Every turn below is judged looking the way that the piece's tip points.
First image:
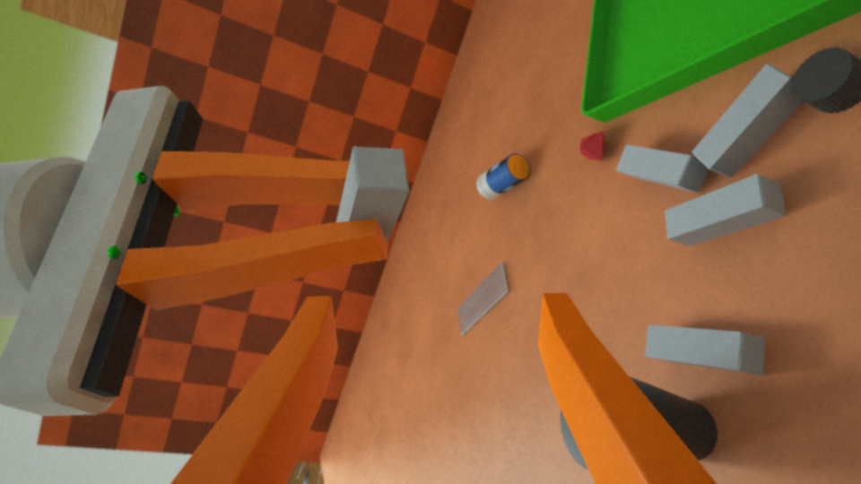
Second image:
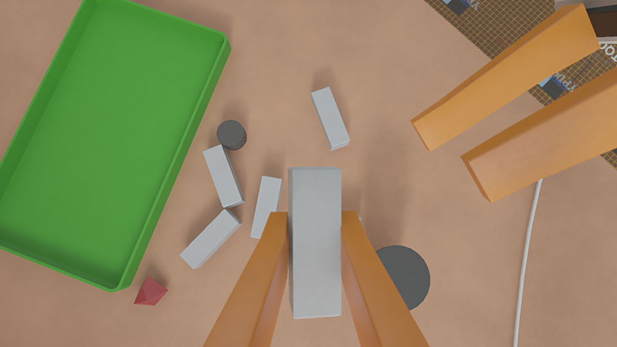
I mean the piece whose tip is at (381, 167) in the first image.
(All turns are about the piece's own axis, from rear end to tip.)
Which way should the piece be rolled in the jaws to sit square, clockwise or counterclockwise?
counterclockwise
